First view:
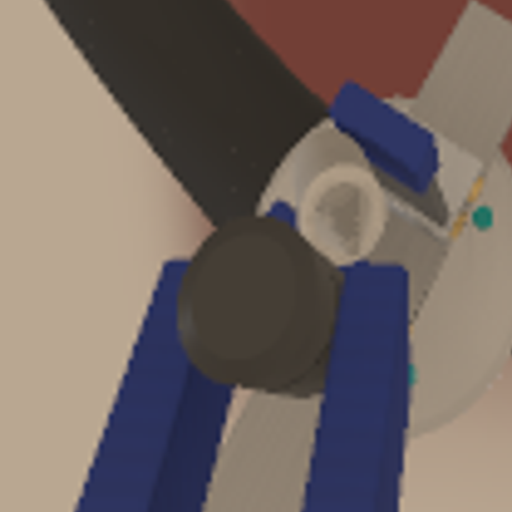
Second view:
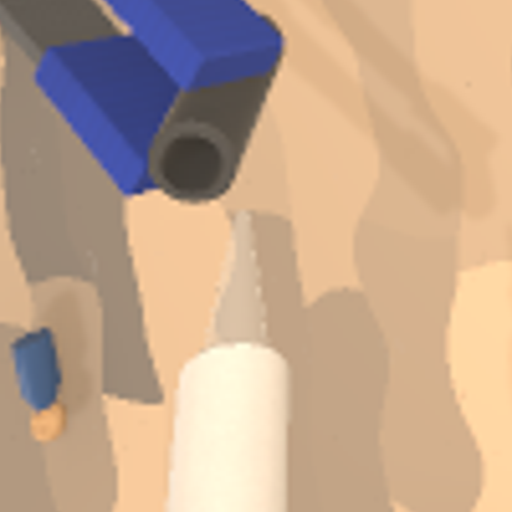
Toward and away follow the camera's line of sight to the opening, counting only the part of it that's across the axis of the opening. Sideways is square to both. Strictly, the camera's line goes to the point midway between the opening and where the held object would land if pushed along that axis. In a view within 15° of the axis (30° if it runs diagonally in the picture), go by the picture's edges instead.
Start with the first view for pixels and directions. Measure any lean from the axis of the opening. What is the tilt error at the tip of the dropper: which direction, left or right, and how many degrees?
Right, 12.4°
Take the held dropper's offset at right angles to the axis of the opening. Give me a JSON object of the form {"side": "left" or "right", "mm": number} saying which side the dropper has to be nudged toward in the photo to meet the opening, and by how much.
{"side": "left", "mm": 3.2}
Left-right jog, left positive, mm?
3.2 mm
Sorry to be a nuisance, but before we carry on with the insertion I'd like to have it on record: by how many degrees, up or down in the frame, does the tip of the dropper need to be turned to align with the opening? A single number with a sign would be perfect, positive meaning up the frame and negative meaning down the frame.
+17.4°
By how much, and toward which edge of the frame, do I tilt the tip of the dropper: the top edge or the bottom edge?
17.4° toward the top edge
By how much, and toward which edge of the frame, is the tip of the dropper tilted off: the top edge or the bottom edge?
17.4° toward the bottom edge
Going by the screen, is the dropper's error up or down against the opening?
The error is up on the screen.
